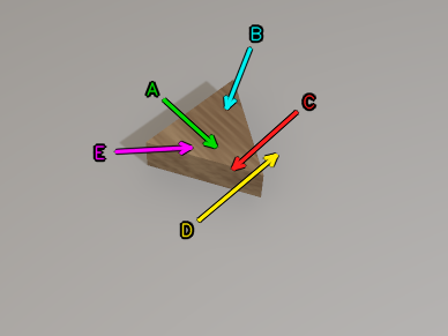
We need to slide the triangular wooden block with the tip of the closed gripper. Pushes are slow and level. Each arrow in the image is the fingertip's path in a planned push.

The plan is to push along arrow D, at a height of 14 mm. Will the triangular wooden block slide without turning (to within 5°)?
No.
